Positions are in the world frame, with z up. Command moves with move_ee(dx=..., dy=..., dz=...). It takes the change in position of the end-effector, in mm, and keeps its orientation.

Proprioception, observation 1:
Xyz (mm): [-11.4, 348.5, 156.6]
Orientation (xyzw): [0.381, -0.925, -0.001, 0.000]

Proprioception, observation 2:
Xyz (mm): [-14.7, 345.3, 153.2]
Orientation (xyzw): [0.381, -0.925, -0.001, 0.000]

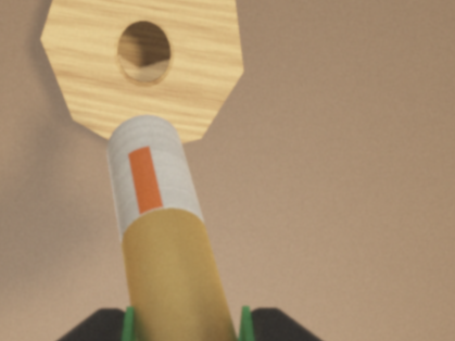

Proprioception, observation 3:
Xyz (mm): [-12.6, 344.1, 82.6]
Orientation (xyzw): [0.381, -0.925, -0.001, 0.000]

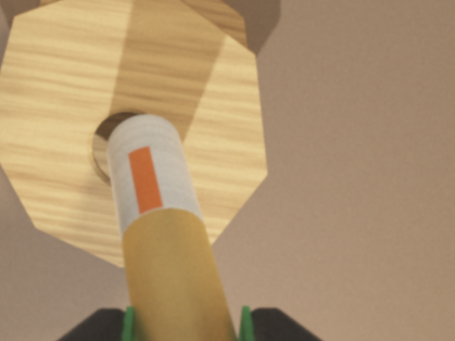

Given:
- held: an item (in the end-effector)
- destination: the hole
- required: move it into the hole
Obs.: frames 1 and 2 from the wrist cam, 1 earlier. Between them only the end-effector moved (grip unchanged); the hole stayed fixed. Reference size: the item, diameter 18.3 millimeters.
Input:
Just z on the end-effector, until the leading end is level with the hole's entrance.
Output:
move_ee(dx=0.0, dy=0.0, dz=-2.5)
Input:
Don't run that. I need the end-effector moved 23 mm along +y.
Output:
move_ee(dx=0.0, dy=23.0, dz=0.0)
